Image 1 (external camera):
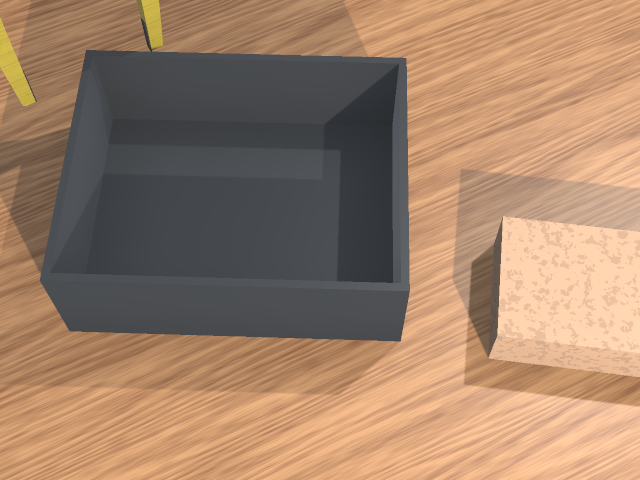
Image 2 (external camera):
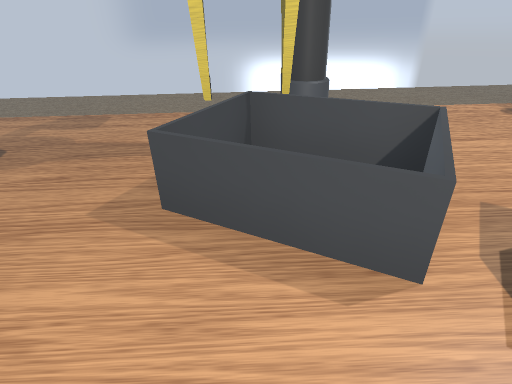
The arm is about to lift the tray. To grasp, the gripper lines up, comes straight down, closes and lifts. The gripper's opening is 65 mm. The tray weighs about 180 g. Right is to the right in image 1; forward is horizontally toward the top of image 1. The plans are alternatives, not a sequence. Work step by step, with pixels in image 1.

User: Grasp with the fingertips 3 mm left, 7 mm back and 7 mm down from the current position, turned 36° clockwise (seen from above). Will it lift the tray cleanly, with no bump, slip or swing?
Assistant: Open fingertips: (29, 88) and (150, 97)
Their height above the table: 46 mm
Way in: clear.
The fingers overlap it by 10 mm from their tips.
Width at the pads: 3 mm
Once gripped, the pads press on it head-on.
Weight: about 180 g
Center of mass: (241, 201), 97 mm horizontally from the middle of where it's gripped
The pads can hold that.
Answer: Yes.

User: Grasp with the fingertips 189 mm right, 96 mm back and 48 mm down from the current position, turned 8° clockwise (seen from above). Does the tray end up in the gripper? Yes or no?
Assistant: Open fingertips: (397, 299) and (509, 256)
Their height above the table: 5 mm
Way in: a finger hits the tray at (406, 254).
Answer: No

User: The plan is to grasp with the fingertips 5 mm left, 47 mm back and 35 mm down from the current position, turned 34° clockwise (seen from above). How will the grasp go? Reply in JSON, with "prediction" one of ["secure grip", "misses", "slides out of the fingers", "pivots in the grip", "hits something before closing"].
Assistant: Open fingertips: (27, 181) and (148, 186)
Their height above the table: 19 mm
Way in: clear.
The fingers overlap it by 39 mm from their tips.
Width at the pads: 3 mm
Once gripped, the pads press on it head-on.
Weight: about 180 g
Center of mass: (241, 201), 83 mm horizontally from the middle of where it's gripped
The pads can hold that.
Answer: {"prediction": "secure grip"}

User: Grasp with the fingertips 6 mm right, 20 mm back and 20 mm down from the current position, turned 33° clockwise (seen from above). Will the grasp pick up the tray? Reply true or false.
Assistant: Open fingertips: (48, 126) and (169, 129)
Their height above the table: 33 mm
Way in: clear.
The fingers overlap it by 25 mm from their tips.
Width at the pads: 3 mm
Once gripped, the pads press on it head-on.
Weight: about 180 g
Center of mass: (241, 201), 90 mm horizontally from the middle of where it's gripped
The pads can hold that.
Answer: true

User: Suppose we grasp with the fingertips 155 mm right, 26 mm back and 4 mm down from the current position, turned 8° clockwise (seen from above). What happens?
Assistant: Open fingertips: (331, 137) and (445, 97)
Their height above the table: 49 mm
Way in: clear.
The fingers overlap it by 9 mm from their tips.
Width at the pads: 5 mm
Once gripped, the pads press on it about 20° from head-on.
Weight: about 180 g
Center of mass: (241, 201), 91 mm horizontally from the middle of where it's gripped
That's more twist than the pads can resist.
Answer: It swings in the fingers, since they grip too far from its center of mass.

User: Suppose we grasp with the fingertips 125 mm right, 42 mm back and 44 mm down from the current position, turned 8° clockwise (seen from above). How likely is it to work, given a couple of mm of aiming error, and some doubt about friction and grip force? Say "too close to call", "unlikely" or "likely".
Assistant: Open fingertips: (276, 205) and (385, 165)
Their height above the table: 9 mm
Way in: a finger hits the tray at (399, 113).
Answer: unlikely
